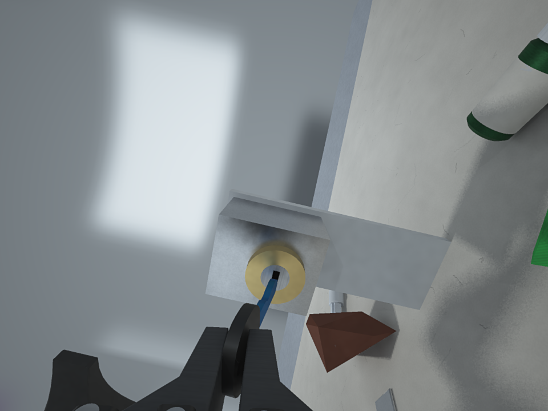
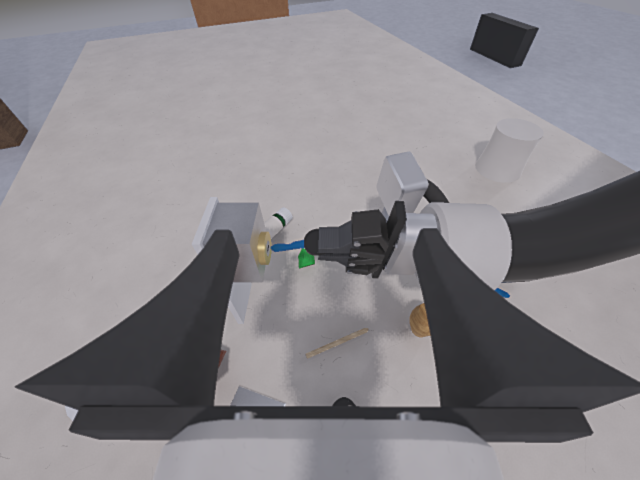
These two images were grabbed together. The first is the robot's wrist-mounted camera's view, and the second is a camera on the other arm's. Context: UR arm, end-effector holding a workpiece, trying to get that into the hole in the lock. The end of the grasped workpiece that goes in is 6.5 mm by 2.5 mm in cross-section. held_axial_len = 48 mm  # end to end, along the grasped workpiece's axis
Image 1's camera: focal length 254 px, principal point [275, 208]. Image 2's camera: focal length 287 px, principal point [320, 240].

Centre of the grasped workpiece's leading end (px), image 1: [274, 281]
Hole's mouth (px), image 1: [275, 278]
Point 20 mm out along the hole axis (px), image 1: [272, 308]
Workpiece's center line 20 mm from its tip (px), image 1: [260, 309]
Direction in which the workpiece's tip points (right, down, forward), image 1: [0.23, -0.22, 0.95]
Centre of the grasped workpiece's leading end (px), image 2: [271, 248]
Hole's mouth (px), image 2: [268, 248]
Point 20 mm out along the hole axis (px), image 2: [293, 248]
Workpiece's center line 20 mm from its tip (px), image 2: [295, 244]
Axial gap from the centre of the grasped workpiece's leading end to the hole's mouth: 2.4 mm
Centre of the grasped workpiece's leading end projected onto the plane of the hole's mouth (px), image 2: [268, 248]
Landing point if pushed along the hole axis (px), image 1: [274, 278]
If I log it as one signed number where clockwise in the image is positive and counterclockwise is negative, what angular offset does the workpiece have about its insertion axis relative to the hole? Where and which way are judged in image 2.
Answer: -9°
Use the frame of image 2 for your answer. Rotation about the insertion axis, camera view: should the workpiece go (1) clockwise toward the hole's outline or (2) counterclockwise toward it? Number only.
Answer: 1
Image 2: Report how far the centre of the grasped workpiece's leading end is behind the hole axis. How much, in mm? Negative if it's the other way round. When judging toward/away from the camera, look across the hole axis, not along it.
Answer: -0.1
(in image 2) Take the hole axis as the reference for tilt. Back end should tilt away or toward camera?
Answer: away
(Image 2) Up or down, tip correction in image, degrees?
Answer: Up 8°
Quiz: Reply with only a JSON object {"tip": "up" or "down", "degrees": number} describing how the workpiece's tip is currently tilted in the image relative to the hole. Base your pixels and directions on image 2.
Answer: {"tip": "down", "degrees": 8}
